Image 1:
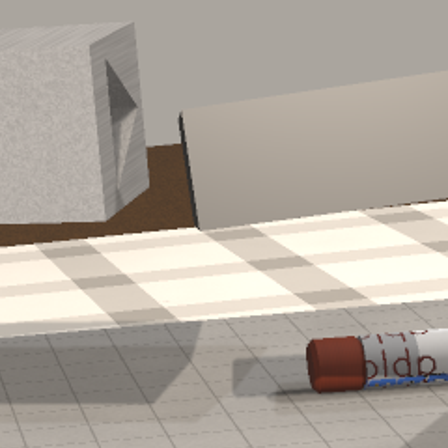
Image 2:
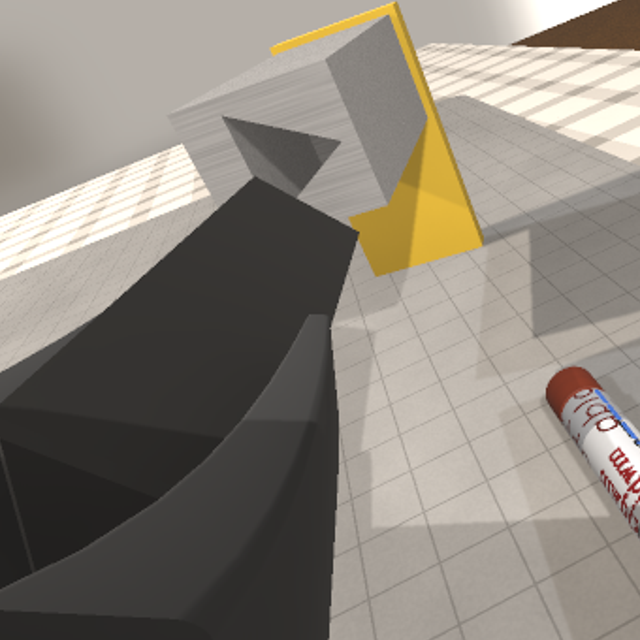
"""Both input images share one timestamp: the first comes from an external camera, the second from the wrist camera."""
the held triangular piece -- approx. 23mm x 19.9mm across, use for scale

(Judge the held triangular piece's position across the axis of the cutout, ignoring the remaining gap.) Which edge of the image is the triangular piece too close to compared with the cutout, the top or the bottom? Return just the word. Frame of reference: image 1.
bottom

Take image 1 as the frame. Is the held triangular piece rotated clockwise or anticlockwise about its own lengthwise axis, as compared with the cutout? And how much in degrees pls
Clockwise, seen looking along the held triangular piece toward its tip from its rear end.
clockwise, 20 degrees

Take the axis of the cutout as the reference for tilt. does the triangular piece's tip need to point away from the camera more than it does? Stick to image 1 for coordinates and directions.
yes

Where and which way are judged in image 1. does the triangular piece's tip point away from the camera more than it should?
no

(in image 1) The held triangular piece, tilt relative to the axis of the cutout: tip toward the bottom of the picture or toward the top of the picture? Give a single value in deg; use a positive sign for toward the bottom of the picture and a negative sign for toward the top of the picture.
6

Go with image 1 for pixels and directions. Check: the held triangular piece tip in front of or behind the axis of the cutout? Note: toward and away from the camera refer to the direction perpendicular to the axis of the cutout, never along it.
behind
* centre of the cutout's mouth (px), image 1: (120, 118)
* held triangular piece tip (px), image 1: (189, 177)
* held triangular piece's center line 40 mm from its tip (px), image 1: (411, 146)
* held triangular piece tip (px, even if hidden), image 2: (294, 230)
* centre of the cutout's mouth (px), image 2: (280, 161)
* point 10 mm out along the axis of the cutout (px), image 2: (264, 177)
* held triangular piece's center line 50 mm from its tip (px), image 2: (228, 335)
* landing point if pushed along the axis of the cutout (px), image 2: (309, 209)
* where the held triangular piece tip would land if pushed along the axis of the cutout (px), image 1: (127, 179)
